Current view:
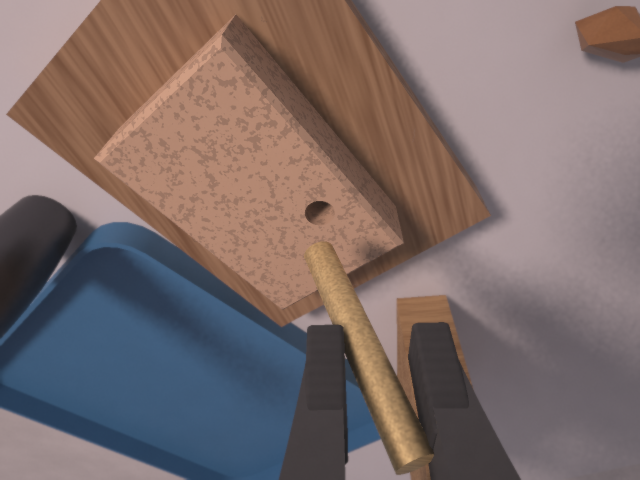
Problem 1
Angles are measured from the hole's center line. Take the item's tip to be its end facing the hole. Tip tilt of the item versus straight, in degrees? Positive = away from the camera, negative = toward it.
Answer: -7°
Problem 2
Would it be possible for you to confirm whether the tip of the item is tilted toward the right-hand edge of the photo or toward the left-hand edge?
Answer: It is tilted toward the left-hand edge.
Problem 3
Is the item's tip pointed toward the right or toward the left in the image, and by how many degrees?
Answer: Toward the left, 20°
